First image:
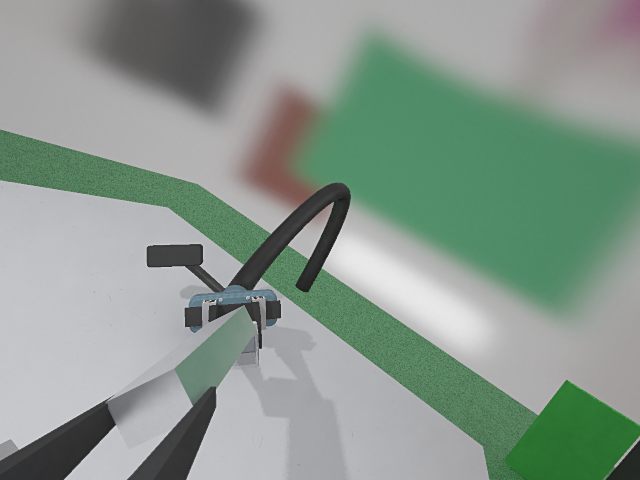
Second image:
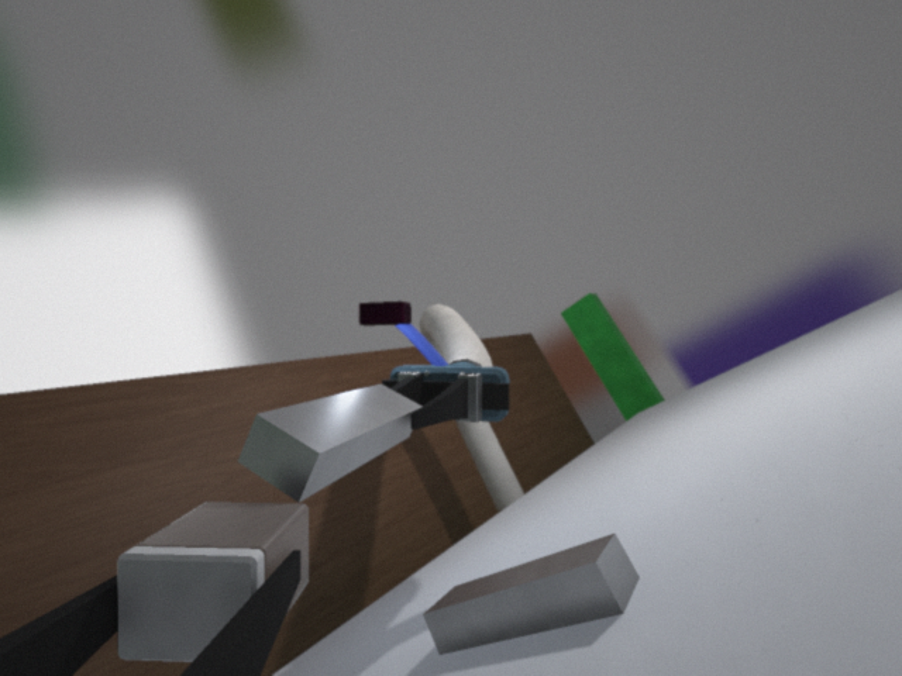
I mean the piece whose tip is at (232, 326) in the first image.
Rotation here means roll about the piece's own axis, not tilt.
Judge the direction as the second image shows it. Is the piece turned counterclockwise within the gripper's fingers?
No
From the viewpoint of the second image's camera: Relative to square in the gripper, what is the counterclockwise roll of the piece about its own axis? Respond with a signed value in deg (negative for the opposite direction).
-25
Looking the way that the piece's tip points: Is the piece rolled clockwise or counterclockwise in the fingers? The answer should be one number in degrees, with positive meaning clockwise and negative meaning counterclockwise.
-25
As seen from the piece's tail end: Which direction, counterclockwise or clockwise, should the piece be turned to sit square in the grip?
Clockwise
